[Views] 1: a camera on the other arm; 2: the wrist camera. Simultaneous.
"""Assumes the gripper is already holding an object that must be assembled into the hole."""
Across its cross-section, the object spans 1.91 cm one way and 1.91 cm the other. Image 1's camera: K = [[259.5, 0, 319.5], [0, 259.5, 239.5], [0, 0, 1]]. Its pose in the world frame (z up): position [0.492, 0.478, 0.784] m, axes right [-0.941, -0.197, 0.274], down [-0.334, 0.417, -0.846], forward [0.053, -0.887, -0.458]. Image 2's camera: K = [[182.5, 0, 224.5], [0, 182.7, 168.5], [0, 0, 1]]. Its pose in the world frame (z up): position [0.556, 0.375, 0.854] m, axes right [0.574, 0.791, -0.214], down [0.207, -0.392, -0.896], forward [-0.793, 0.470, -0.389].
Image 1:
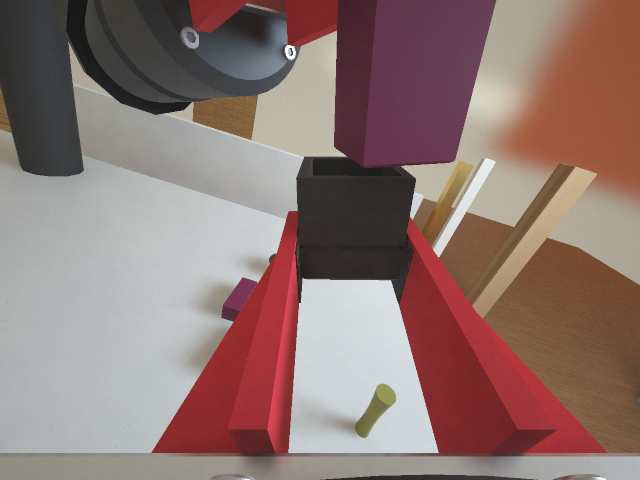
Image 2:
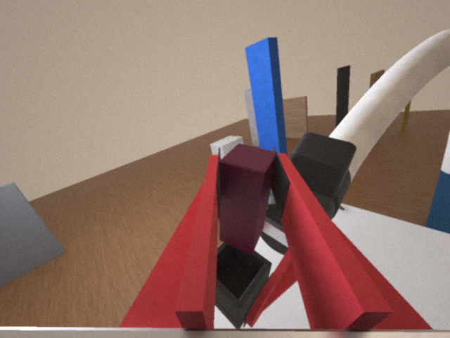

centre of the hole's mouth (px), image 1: (350, 165)
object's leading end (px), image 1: (387, 155)
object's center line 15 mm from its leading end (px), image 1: (397, 74)
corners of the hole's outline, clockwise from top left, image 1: (312, 158), (382, 158), (400, 175), (309, 175)
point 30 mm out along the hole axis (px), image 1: (358, 28)
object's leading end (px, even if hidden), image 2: (242, 234)
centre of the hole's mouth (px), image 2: (235, 265)
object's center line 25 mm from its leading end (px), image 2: (245, 202)
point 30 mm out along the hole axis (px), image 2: (236, 228)
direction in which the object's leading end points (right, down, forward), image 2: [-0.01, 0.84, 0.54]
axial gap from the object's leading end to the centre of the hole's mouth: 5 mm
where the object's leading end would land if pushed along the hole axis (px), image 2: (241, 240)
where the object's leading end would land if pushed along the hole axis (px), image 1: (384, 178)

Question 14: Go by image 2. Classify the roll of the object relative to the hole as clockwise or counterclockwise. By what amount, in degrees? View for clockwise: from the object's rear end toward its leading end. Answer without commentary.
14 degrees counterclockwise

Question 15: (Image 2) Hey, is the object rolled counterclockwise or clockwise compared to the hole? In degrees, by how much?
14 degrees counterclockwise

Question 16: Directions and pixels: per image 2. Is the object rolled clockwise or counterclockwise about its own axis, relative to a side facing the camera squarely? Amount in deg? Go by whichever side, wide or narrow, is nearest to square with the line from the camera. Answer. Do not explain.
19 degrees clockwise

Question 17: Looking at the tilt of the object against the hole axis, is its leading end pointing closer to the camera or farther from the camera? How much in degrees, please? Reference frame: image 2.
2 degrees closer

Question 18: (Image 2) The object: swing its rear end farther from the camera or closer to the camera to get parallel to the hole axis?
closer

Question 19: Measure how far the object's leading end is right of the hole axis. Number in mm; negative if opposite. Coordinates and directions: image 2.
3

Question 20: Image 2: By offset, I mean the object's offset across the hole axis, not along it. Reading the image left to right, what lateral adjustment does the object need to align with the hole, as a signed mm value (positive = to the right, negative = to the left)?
-3 mm

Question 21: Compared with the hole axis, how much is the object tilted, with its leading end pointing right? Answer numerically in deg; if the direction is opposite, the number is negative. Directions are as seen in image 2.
-1

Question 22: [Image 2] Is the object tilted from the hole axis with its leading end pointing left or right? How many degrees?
1 degree left

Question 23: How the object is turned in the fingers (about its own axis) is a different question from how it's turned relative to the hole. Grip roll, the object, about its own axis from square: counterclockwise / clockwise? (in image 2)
clockwise

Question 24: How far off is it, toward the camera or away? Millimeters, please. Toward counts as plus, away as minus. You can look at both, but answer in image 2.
-15 mm

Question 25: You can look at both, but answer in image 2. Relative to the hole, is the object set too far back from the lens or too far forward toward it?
Too far back from the lens, 15 mm.

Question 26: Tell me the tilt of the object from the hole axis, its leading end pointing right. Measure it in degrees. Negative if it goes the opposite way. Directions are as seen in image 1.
0

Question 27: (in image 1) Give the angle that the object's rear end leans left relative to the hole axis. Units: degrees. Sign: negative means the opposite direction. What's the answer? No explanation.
0
